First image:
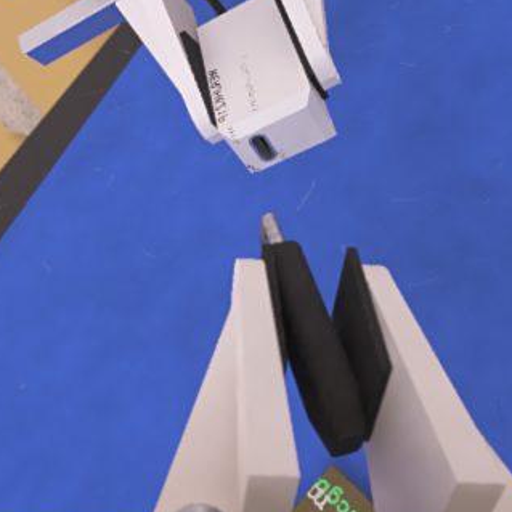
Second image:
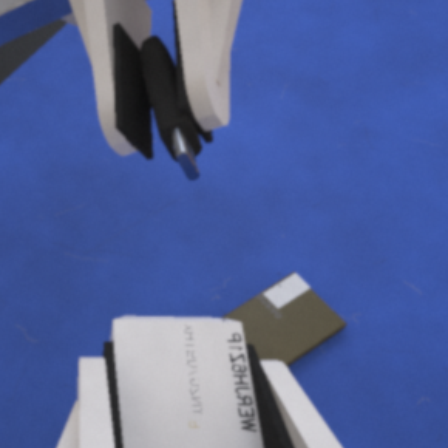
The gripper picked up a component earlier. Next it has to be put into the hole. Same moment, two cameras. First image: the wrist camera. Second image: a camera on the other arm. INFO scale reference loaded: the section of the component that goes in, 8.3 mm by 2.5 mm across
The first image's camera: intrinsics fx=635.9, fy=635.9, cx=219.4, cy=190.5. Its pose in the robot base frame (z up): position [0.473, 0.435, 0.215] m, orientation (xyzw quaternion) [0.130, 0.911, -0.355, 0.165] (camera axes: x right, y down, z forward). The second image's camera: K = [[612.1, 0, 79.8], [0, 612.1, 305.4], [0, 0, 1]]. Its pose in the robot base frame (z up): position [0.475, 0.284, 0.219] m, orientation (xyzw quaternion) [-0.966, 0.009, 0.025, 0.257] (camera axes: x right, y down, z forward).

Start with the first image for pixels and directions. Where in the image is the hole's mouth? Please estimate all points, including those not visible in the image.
x=263, y=148
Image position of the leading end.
x=266, y=227
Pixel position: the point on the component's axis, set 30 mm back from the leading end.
x=326, y=386
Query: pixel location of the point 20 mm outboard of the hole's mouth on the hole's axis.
x=282, y=220
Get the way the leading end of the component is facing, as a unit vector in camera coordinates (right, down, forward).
[-0.24, -0.73, 0.64]
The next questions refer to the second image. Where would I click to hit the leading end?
x=188, y=167
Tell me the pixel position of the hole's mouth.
x=192, y=335
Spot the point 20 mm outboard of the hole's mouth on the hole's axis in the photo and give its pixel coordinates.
x=181, y=249
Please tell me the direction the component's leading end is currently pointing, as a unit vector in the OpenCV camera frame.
[0.10, 0.81, -0.58]
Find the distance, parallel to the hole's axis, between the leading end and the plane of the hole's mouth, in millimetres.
30 mm
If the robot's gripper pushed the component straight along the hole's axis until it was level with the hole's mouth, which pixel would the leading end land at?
x=206, y=293
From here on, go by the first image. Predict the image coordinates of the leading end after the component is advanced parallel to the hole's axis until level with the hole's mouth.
x=237, y=112
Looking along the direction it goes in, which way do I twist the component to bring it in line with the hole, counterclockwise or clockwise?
Twist it 31.3° counterclockwise.
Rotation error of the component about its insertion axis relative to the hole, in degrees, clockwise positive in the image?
+31.3
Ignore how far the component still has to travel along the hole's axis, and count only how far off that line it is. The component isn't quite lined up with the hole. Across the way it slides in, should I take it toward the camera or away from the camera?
away
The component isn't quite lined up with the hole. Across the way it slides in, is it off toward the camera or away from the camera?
toward
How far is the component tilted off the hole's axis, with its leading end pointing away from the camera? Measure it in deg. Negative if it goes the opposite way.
0.4
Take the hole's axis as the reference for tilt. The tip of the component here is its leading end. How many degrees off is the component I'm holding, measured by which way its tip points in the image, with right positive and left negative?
-5.6°
